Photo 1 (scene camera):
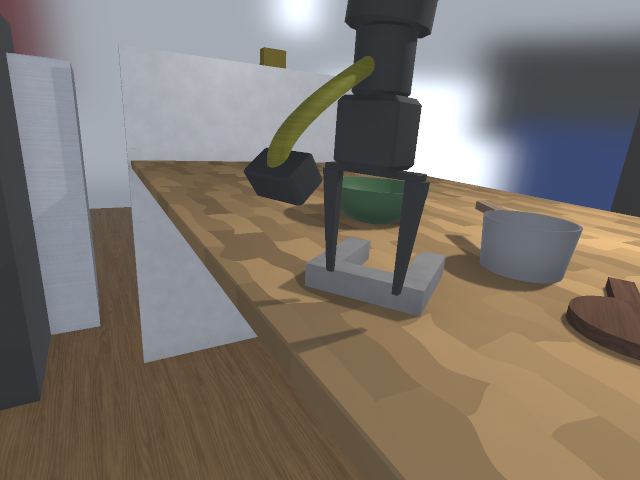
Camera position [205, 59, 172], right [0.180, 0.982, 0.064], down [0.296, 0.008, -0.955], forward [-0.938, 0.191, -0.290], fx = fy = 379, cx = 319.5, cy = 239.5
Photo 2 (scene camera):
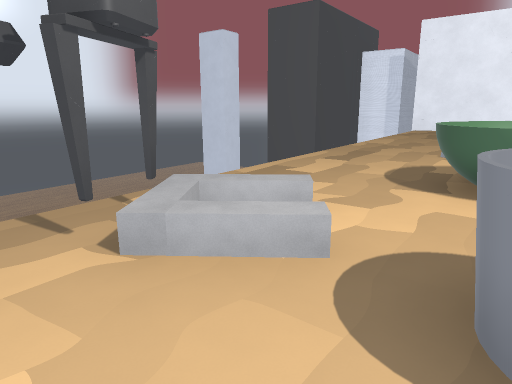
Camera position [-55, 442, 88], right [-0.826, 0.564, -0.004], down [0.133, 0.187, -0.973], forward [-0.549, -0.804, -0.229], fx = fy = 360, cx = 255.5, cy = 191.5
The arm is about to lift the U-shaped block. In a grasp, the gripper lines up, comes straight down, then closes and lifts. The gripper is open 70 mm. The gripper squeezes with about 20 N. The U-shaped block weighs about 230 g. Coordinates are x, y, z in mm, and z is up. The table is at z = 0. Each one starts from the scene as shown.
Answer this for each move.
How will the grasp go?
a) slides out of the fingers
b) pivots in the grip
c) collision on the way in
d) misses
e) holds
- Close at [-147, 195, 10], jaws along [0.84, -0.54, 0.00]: e
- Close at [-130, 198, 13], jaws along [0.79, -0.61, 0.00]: e
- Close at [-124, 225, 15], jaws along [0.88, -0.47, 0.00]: c
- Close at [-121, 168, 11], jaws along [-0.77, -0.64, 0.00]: d
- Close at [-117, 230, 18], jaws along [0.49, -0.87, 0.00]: a
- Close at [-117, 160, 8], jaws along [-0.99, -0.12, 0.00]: c
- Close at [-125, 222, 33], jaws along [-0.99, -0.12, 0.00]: d
